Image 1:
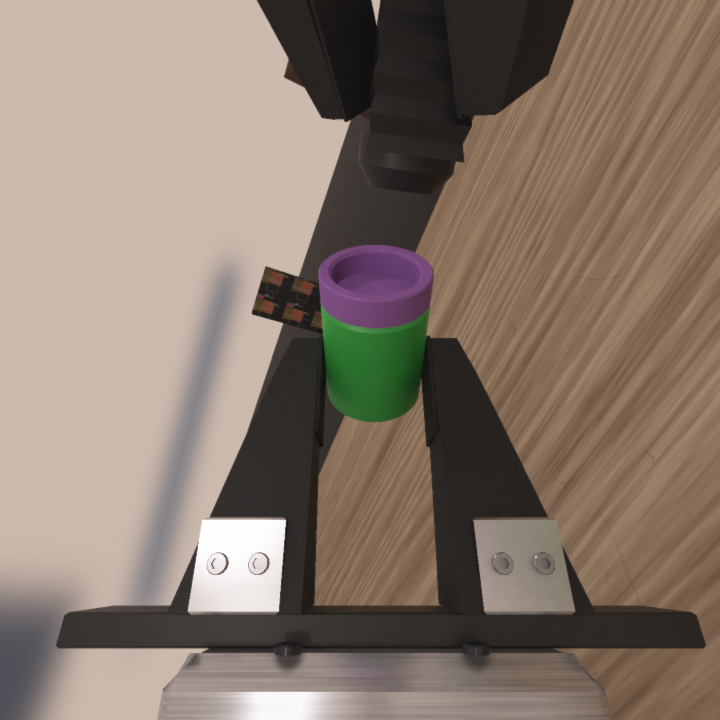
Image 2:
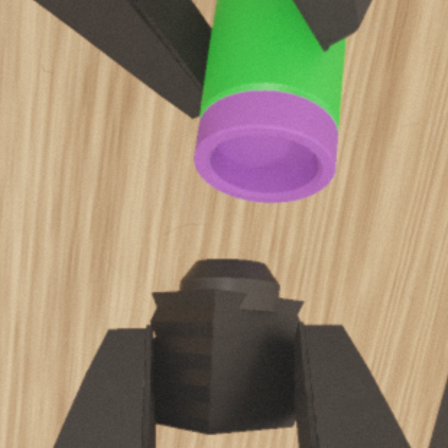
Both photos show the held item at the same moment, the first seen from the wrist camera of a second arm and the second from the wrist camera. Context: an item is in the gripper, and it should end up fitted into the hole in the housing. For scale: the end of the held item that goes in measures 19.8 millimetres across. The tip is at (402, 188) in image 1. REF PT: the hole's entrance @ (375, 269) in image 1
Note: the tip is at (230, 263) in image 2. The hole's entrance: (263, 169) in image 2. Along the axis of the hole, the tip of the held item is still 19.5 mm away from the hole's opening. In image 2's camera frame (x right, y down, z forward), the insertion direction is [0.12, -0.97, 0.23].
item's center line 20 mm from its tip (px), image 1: (419, 74)
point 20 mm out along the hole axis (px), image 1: (377, 184)
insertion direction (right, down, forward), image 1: [0.01, 0.76, 0.65]
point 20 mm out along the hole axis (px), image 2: (253, 262)
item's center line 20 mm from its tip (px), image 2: (226, 365)
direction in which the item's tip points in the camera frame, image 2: [0.04, -1.00, -0.01]
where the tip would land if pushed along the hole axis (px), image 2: (241, 175)
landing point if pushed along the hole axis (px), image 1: (397, 271)
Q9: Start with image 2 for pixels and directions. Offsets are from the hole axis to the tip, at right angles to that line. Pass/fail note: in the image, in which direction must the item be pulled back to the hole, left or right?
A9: Right
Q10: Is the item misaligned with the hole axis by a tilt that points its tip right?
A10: no
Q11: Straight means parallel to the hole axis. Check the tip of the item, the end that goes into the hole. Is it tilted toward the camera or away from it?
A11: Toward the camera
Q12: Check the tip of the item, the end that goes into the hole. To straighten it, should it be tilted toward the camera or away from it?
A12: Away from it
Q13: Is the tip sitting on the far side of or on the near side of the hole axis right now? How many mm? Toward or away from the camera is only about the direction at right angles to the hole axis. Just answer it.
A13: 3.1 mm to the far side
